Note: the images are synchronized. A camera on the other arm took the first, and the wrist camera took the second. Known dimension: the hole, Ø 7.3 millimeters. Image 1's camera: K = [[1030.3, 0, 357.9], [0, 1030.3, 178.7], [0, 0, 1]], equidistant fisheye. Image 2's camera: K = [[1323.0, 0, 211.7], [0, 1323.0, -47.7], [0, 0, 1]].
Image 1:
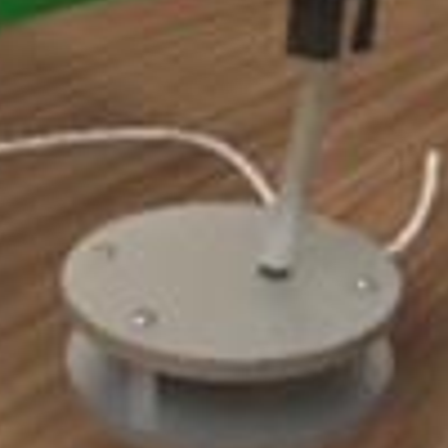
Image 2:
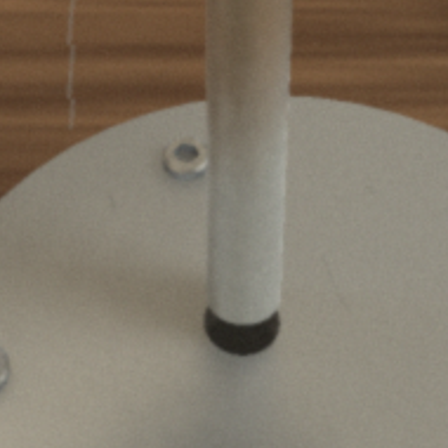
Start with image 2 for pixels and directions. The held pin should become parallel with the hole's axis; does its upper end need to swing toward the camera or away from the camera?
toward

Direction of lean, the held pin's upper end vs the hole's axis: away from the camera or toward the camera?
away

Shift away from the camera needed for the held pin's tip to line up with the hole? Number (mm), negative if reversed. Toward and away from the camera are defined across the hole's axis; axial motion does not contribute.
-0.7
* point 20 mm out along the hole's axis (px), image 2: (252, 192)
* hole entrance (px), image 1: (274, 272)
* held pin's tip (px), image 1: (277, 264)
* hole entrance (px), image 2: (241, 321)
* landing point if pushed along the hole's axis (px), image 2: (242, 314)
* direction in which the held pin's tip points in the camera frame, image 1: [-0.24, 0.88, 0.41]
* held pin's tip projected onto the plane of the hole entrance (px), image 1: (276, 273)
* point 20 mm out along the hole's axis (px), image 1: (278, 185)

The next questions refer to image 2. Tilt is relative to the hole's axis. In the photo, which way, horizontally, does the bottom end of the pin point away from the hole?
Right

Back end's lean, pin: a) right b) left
b
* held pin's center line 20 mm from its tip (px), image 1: (297, 181)
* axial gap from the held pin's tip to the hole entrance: 2.1 mm
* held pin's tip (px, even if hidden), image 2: (243, 302)
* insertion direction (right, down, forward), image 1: [-0.07, 0.93, 0.37]

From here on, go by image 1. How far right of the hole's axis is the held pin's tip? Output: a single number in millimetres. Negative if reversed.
0.6
